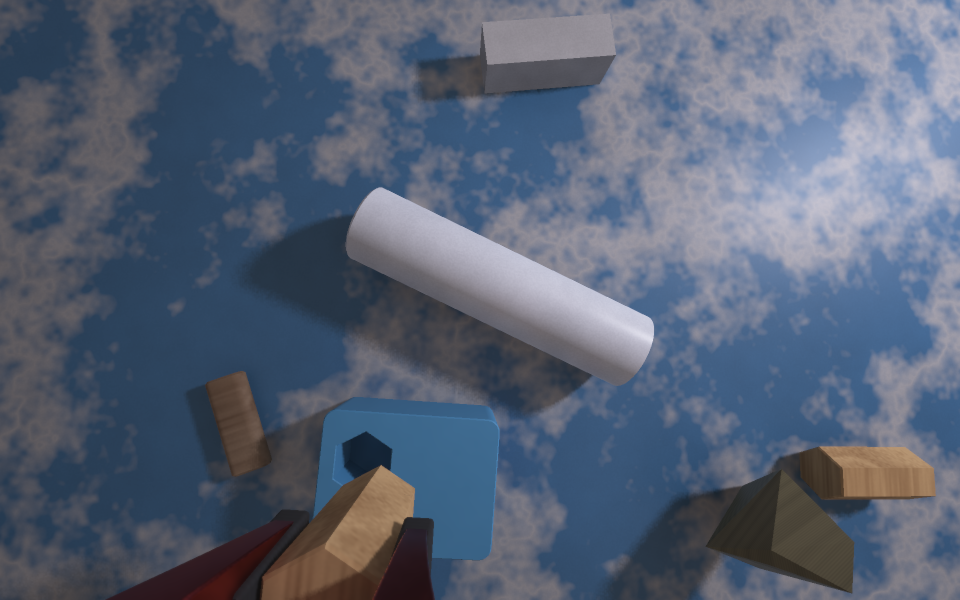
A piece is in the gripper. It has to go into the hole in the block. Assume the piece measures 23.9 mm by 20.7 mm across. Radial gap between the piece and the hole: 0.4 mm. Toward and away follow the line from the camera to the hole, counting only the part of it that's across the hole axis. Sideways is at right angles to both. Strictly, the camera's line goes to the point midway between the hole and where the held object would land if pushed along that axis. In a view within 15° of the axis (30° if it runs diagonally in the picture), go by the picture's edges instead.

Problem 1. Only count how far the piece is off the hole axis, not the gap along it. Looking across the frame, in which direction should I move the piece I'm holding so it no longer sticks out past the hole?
To the left.

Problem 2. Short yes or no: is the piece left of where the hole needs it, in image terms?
No

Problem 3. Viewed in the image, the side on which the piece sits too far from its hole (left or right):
Right

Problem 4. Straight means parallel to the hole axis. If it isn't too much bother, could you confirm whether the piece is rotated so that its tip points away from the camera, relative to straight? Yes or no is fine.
Yes

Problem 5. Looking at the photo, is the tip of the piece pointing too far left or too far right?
It's pointing too far right.

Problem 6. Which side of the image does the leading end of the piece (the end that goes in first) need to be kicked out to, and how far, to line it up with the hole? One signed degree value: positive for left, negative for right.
2°

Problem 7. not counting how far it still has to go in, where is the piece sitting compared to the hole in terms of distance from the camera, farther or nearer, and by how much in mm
nearer, 8.7 mm

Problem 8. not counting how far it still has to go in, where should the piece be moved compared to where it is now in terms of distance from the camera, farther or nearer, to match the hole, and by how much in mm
farther, 8.7 mm

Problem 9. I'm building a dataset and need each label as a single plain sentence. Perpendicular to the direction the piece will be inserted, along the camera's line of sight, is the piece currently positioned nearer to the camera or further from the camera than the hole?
It is positioned nearer to the camera.
